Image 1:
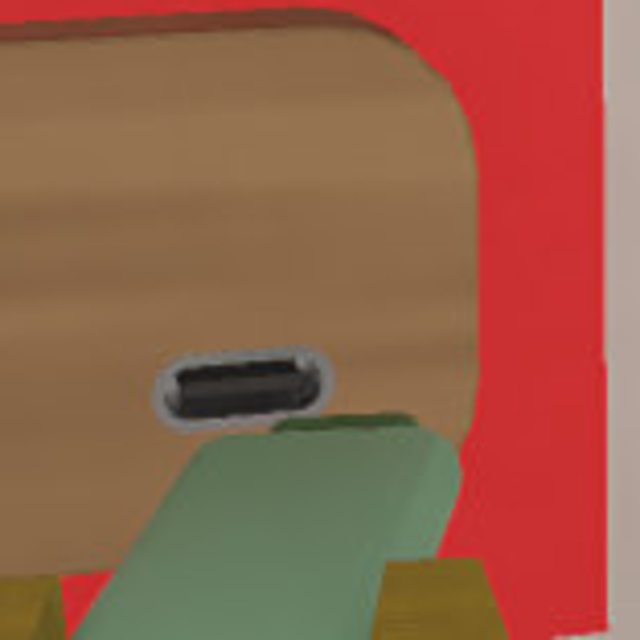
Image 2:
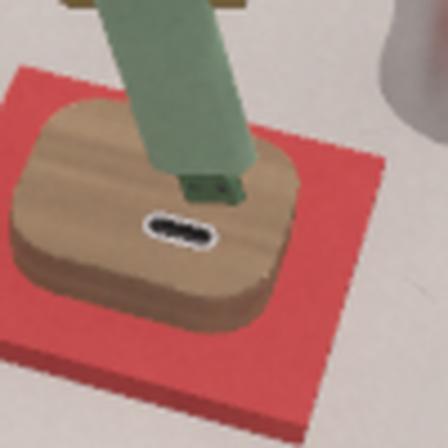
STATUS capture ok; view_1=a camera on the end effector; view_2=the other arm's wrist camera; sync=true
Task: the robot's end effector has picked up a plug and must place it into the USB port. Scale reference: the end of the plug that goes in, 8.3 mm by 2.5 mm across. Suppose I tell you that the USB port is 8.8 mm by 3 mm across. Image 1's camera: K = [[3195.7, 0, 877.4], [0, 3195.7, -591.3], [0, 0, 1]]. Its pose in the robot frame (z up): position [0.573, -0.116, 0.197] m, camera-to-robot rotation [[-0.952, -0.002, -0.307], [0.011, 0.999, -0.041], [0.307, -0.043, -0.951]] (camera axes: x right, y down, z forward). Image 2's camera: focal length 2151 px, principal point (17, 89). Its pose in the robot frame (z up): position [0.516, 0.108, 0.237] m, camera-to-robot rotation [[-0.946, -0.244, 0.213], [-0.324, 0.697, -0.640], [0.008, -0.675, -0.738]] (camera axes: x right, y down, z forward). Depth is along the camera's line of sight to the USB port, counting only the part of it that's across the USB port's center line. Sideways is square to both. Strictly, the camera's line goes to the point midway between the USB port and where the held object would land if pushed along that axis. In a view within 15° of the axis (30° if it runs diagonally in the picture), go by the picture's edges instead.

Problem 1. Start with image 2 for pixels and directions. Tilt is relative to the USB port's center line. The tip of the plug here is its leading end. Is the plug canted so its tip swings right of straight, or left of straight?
Right
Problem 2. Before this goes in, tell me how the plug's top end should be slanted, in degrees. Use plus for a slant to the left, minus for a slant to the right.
-17°
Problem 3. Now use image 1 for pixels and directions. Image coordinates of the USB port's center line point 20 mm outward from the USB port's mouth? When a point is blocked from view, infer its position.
(291, 488)
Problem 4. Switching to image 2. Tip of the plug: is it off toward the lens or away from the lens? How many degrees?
Toward the lens, 3°
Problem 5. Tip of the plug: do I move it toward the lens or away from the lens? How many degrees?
Away from the lens, 3°
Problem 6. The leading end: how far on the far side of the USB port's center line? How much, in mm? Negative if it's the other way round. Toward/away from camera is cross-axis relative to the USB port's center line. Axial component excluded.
-1.4
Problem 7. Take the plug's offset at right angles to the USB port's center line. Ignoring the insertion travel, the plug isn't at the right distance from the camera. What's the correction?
Move it farther from the camera.
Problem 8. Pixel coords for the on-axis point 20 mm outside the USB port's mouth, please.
(190, 131)
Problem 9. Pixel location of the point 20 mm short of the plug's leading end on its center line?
(180, 88)
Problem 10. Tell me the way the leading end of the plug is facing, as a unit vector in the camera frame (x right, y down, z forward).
[0.28, 0.71, 0.65]
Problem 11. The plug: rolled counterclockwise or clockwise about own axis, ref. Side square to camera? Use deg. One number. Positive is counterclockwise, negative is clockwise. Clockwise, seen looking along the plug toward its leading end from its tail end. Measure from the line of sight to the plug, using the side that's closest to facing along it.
-27
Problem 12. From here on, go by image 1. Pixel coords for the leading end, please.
(345, 436)
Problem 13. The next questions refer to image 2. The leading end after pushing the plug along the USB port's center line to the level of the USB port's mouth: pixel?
(210, 243)
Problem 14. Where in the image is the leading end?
(215, 198)
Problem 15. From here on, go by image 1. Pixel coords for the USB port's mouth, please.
(244, 388)
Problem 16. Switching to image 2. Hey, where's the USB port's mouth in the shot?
(180, 231)
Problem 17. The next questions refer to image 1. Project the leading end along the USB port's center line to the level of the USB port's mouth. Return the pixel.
(321, 393)
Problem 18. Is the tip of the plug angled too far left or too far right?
Too far right
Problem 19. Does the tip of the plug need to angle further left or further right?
Further left
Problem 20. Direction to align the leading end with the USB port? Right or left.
Left
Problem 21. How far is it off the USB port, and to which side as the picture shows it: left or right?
3.6 mm to the right
